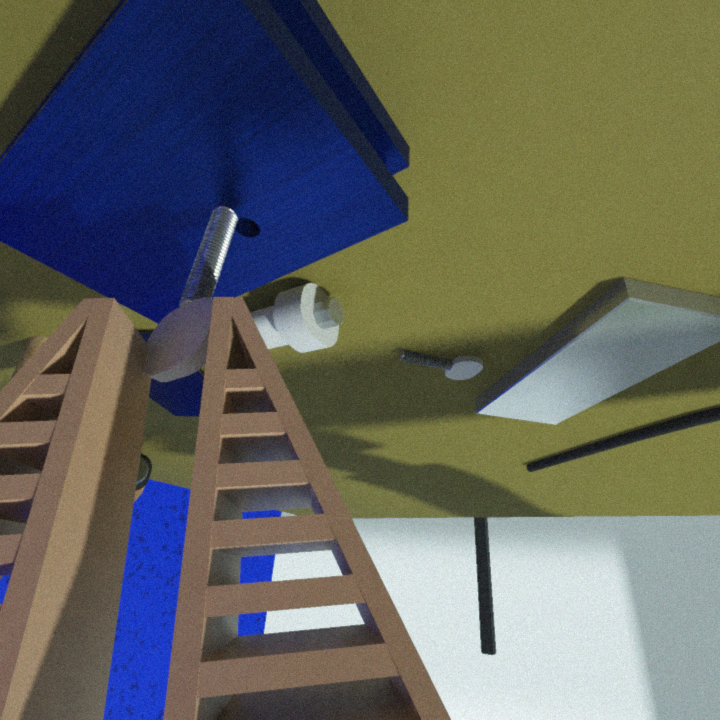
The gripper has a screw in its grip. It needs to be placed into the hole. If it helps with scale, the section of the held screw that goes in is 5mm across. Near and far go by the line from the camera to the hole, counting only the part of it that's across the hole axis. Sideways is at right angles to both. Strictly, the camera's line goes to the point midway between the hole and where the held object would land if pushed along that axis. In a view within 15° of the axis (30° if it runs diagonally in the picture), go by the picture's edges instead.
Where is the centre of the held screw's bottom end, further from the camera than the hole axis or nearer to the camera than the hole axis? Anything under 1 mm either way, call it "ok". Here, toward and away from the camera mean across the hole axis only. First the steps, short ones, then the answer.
Tip at (225, 215), hole at (247, 227)
Gap along the axis ≈ 1.9 mm
Pushed straight in, it lands at (227, 208)
Its miss has a component of 11.6 px nearer to the camera
Scale that way ≈ 3.26 px/mm
Offset = 11.6 / 3.26 = 3.6 mm
Answer: nearer

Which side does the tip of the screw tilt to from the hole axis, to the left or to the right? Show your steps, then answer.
Tip at (225, 215)
30 mm back along its center line: (182, 339)
If it were straight, that would be at (188, 341)
The difference has a component of 5.9 px to the left
At about 6.29 px/mm, that's 5.9 / 6.29 = 0.9 mm
Its back end leans asin(0.9 / 30) = 2° that way, so its tip points to the right
Answer: right

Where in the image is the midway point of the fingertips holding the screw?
(181, 328)

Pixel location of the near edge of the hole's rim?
(249, 219)

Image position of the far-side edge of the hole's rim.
(244, 236)

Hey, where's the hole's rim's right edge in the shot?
(259, 232)

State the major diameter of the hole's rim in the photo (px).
28 px

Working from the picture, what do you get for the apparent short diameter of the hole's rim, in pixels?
18 px

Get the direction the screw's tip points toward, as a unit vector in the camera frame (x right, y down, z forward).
[0.09, -0.87, 0.48]
